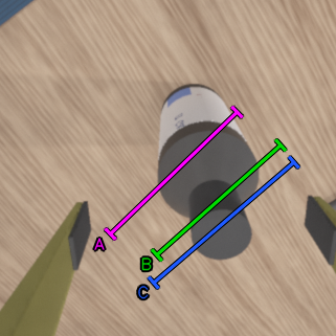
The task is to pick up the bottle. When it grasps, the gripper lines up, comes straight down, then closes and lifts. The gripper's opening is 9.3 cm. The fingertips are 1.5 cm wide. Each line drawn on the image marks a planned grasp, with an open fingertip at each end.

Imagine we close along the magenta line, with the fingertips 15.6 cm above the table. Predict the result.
The fingers miss it, and close on air.
